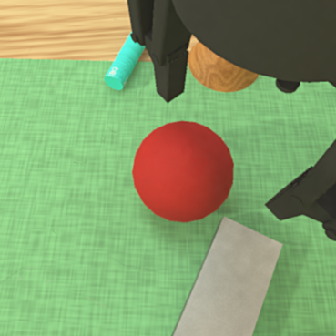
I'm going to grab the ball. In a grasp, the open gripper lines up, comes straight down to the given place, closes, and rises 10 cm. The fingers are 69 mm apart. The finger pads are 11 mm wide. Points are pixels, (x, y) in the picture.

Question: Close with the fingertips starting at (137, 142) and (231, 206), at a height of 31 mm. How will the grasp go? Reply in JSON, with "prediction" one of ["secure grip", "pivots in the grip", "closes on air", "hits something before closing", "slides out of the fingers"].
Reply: {"prediction": "secure grip"}
